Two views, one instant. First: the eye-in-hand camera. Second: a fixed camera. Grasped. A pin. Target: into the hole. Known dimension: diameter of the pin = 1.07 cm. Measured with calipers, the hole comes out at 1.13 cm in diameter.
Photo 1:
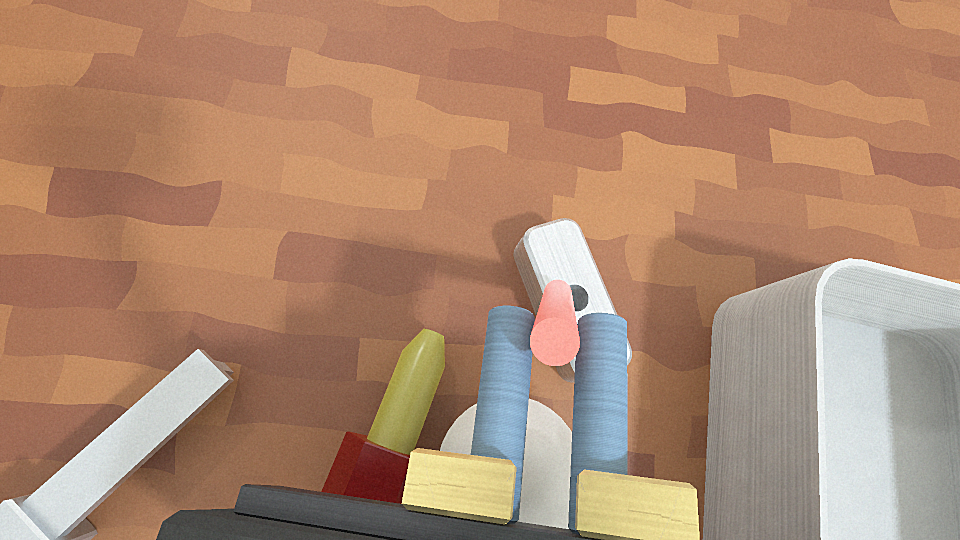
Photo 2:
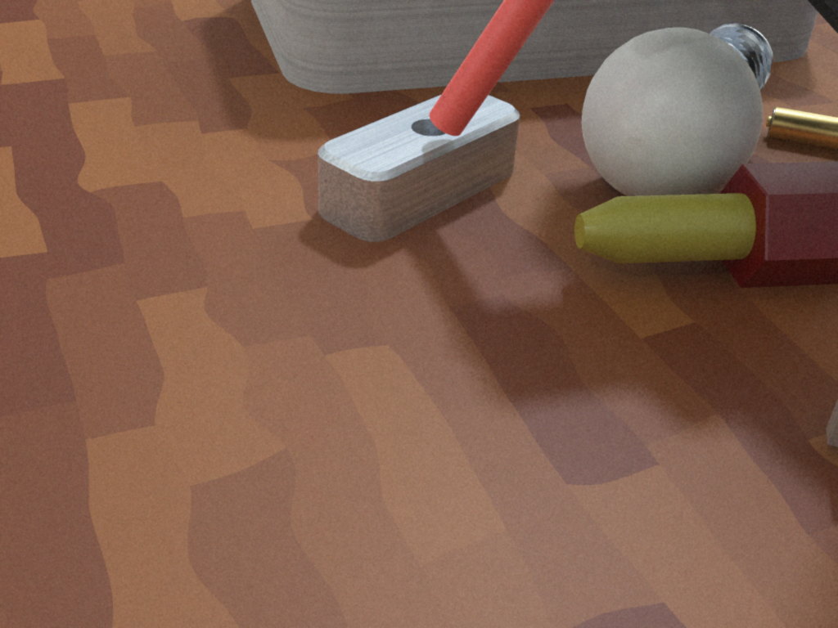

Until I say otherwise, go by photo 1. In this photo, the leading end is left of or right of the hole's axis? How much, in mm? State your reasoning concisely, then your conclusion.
Leading end at (557, 293), hole at (575, 297)
Gap along the axis ≈ 5.6 mm
Pushed straight in, it lands at (553, 296)
Its miss has a component of 21.9 px left
Scale that way ≈ 2.39 px/mm
Offset = 21.9 / 2.39 = 9.2 mm
=> left, 9.2 mm
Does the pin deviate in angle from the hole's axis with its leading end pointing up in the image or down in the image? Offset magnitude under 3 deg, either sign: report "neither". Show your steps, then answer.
Leading end at (557, 293)
50 mm back along its center line: (556, 315)
If it were straight, that would be at (610, 253)
The difference has a component of 58.6 px down in the image
At about 3.37 px/mm, that's 58.6 / 3.37 = 17.4 mm
Its tail end leans asin(17.4 / 50) = 20° that way, so its leading end points up in the image
=> up
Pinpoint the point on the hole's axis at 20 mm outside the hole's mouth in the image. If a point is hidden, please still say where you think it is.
(594, 285)
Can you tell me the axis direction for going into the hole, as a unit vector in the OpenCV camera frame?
[-0.15, 0.27, 0.95]
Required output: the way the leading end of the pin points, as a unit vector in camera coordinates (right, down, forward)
[0.17, -0.08, 0.98]
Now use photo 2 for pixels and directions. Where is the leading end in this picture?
(445, 122)
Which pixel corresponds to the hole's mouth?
(430, 127)
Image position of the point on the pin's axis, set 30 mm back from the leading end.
(503, 37)
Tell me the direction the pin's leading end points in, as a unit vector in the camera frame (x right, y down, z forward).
[-0.49, 0.63, 0.60]
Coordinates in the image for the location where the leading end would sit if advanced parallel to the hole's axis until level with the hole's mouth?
(444, 141)
